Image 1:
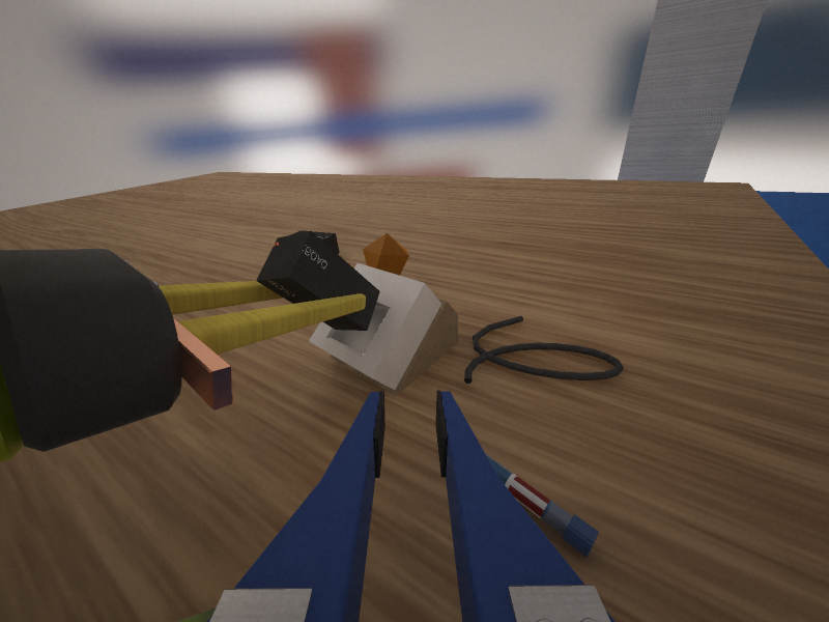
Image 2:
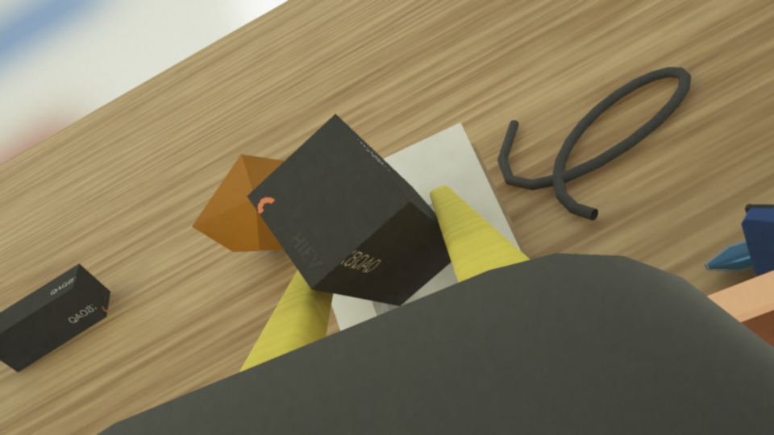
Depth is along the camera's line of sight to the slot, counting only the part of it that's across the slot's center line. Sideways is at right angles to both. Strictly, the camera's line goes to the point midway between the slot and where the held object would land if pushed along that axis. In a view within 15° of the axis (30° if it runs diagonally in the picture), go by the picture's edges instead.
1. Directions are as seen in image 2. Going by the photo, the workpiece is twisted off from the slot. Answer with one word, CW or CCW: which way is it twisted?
CCW
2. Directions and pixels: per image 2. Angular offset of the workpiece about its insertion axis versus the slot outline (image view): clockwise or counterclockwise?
counterclockwise
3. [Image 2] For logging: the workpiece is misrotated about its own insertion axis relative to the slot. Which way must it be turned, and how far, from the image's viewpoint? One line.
clockwise 17 degrees
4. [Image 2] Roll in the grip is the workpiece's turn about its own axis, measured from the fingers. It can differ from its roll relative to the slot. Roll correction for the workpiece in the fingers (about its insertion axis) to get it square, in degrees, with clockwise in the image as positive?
17°
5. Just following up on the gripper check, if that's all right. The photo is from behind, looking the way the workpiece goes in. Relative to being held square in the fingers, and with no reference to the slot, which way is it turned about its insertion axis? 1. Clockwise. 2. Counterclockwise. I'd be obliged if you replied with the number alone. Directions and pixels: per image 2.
2
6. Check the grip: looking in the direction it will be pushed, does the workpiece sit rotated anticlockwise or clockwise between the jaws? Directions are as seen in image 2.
It sits rotated anticlockwise between the jaws.
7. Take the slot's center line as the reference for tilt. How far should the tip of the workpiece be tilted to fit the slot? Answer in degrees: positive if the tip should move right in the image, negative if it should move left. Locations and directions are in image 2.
-3°
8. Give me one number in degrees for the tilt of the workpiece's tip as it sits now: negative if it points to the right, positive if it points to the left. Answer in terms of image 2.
-3°
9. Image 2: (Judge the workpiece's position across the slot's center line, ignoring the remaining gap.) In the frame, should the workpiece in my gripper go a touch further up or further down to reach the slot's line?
down
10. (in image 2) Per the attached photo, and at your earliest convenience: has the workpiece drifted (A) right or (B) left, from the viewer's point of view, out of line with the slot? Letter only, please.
B
